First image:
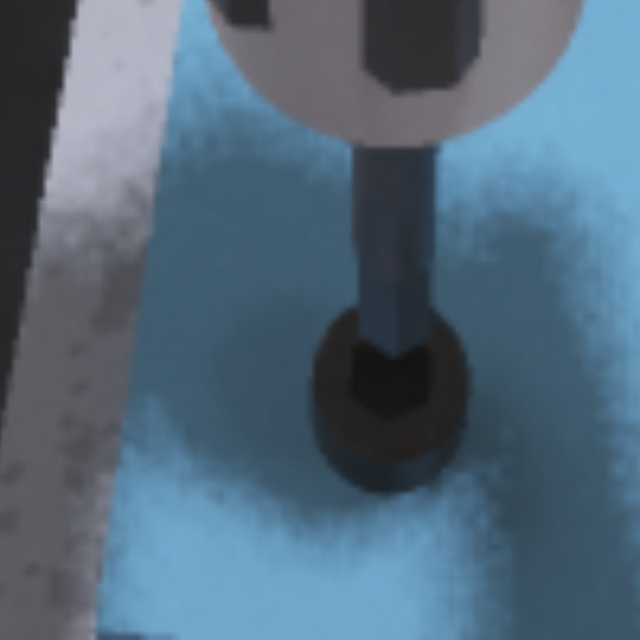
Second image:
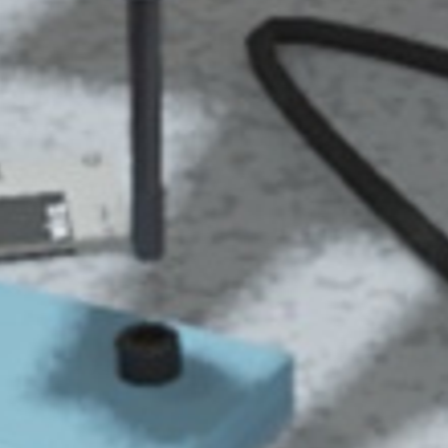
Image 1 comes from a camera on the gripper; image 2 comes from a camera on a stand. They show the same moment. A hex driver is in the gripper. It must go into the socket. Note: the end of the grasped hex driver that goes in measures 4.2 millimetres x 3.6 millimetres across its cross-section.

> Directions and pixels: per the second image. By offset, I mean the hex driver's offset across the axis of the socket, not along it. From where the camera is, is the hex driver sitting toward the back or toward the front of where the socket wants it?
back

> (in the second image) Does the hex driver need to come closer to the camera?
Yes.

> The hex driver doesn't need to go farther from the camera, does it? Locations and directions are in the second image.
No, it doesn't.

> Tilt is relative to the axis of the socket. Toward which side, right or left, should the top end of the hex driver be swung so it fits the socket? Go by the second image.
left

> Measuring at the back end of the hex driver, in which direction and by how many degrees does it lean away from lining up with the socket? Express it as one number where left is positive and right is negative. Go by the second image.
-2°
